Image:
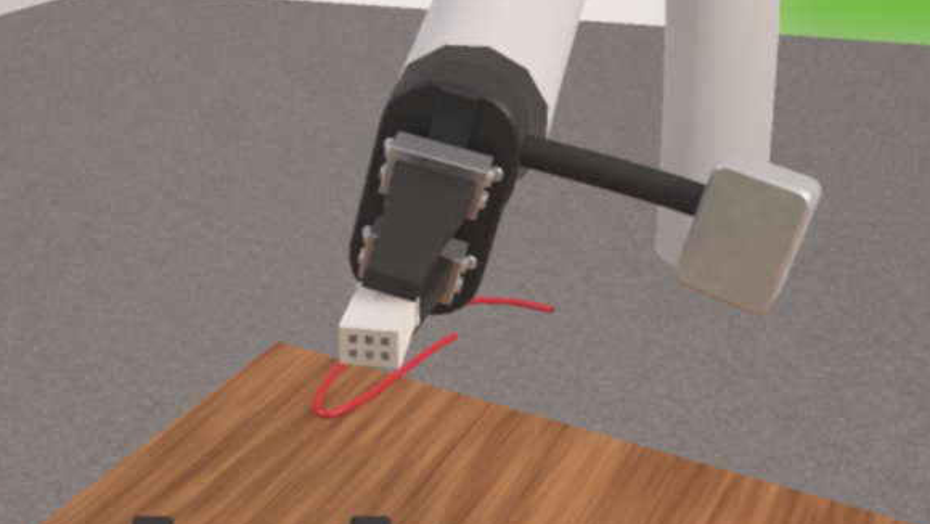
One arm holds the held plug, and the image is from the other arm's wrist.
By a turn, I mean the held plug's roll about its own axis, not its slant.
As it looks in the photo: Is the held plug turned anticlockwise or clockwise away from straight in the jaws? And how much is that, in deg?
14.5° anticlockwise
